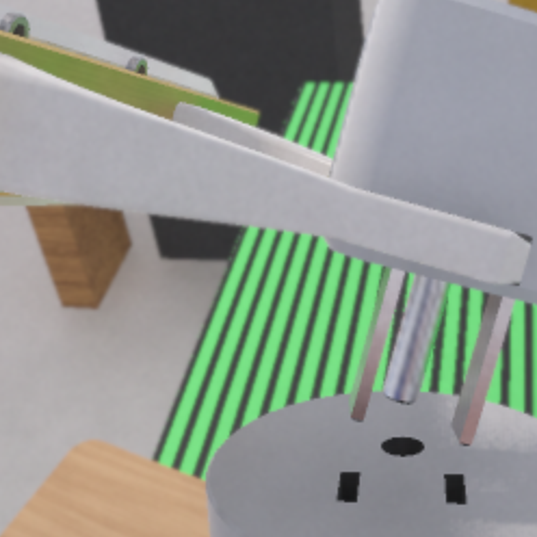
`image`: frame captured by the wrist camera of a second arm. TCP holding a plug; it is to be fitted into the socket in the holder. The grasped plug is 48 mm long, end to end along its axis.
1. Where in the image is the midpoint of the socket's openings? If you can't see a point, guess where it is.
(402, 467)
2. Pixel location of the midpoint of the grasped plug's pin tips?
(403, 412)
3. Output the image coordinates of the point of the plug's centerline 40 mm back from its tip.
(492, 91)
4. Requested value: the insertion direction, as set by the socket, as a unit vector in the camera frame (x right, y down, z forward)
[0.00, 0.98, 0.20]
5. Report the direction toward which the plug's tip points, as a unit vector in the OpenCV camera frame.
[-0.26, 0.96, 0.06]
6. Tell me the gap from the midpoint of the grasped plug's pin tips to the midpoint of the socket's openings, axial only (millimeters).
7.6 mm
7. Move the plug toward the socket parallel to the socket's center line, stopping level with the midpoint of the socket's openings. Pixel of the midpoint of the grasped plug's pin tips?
(402, 467)
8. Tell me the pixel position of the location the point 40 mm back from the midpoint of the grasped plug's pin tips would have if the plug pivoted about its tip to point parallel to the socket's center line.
(409, 77)
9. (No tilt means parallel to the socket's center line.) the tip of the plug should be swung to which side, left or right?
right
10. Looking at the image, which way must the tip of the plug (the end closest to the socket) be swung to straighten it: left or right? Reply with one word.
right
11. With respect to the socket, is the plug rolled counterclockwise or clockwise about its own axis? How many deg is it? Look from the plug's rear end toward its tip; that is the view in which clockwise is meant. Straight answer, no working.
counterclockwise, 5°
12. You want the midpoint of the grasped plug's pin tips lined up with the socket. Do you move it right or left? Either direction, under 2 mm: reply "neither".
neither
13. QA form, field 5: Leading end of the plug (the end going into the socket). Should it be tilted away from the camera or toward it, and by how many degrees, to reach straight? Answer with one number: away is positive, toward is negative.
9°
